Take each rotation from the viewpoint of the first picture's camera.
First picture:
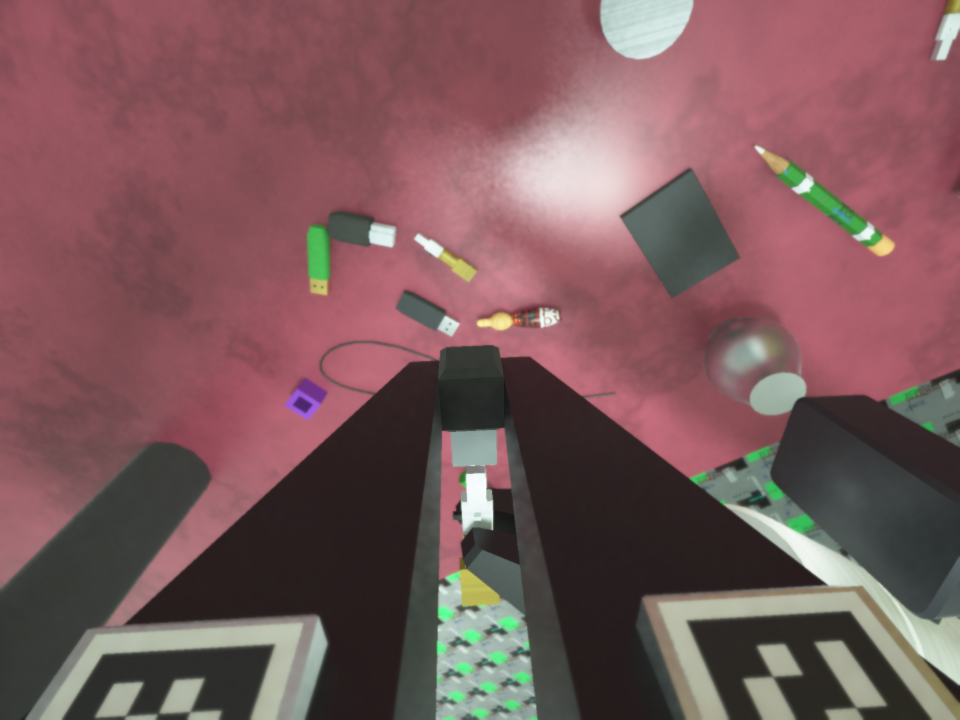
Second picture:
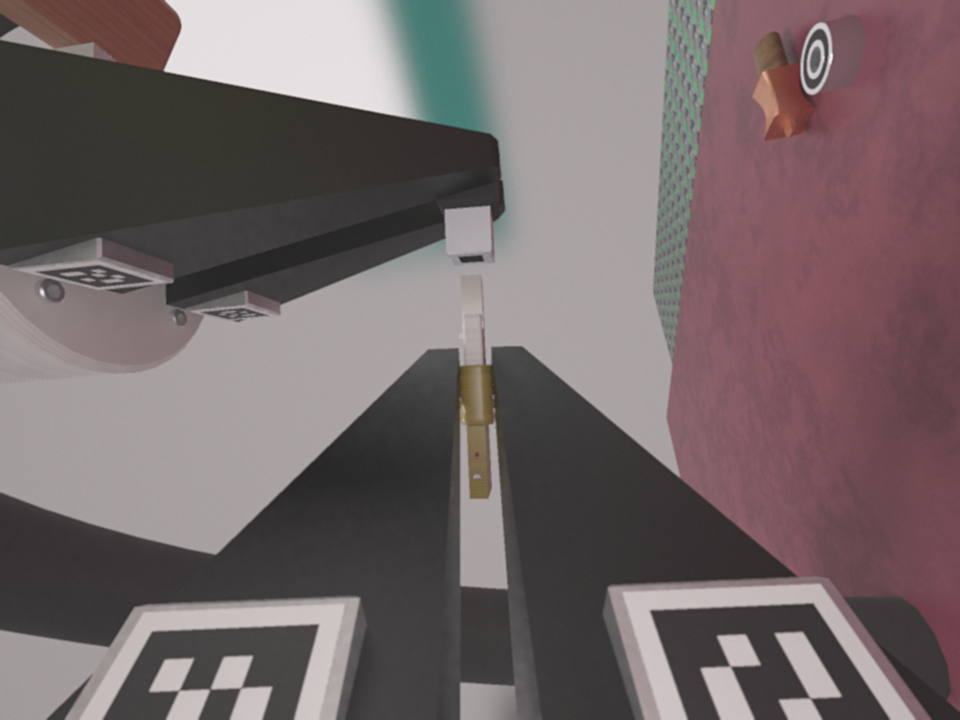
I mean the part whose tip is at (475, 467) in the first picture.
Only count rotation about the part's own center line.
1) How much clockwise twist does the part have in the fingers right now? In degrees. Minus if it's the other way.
6

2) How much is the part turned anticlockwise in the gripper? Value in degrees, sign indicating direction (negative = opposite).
-6
